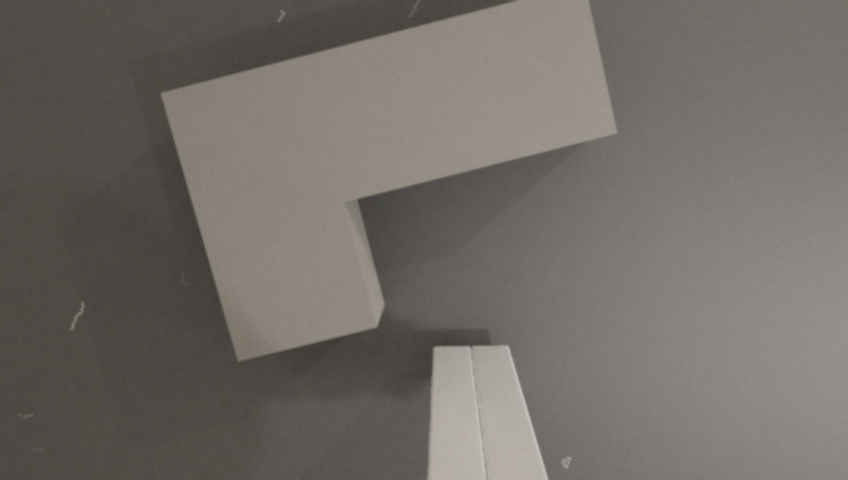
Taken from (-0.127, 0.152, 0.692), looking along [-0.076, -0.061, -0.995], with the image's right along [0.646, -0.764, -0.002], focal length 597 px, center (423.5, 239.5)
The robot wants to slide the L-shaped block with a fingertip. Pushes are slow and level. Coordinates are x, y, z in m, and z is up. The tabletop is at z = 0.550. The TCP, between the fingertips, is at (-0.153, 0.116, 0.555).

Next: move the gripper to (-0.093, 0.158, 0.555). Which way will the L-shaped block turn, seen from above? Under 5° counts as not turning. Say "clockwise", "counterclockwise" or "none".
counterclockwise

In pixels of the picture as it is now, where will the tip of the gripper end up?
(502, 48)
